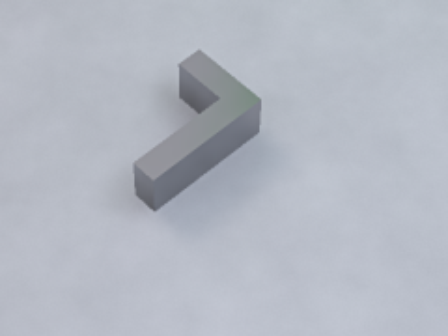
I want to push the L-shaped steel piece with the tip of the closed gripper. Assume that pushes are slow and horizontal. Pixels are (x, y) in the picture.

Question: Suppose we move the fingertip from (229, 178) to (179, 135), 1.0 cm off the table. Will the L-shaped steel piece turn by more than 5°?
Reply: Yes
